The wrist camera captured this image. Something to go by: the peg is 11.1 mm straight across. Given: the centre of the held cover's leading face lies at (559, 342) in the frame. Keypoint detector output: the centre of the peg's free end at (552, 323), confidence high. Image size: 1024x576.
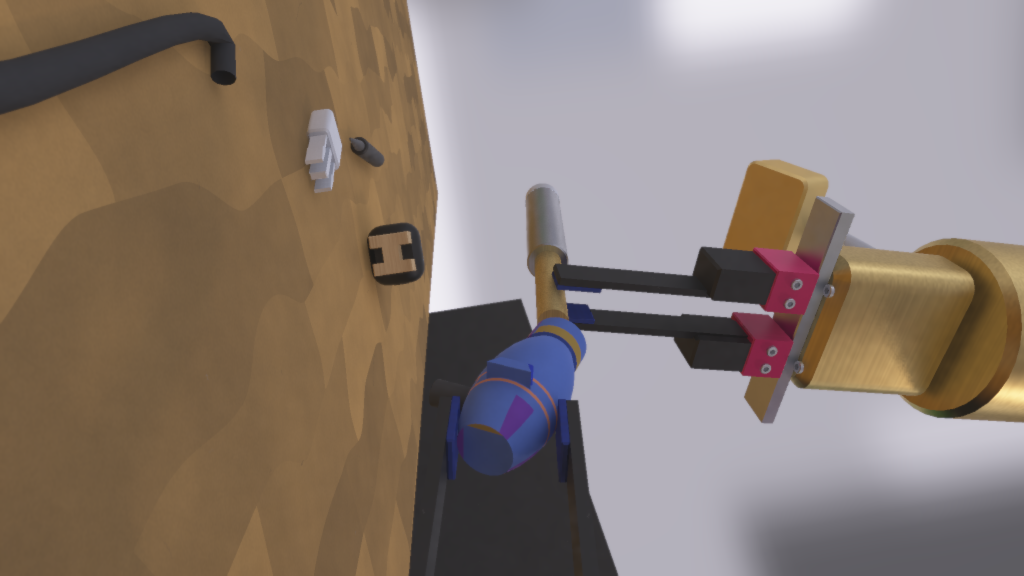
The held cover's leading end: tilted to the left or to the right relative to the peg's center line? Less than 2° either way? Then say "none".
Right

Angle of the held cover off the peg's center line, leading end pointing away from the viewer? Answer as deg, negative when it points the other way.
+4

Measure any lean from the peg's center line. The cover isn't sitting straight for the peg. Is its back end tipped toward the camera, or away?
Toward

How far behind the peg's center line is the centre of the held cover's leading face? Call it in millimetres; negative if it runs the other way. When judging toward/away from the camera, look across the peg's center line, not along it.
-8.1

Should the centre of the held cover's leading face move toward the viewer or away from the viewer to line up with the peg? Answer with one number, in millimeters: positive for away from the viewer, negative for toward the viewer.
+8.1
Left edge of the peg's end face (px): (537, 324)
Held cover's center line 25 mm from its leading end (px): (530, 384)
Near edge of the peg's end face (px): (551, 309)
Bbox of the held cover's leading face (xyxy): [533, 316, 586, 366]
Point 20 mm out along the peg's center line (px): (555, 354)
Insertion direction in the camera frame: [0.01, -0.45, 0.89]
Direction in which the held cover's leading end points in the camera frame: [0.38, -0.40, 0.84]

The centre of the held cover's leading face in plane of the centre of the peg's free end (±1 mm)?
No
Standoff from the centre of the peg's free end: 25.9 mm
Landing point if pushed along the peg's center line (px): (555, 302)
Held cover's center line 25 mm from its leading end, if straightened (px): (564, 390)
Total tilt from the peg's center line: 22°
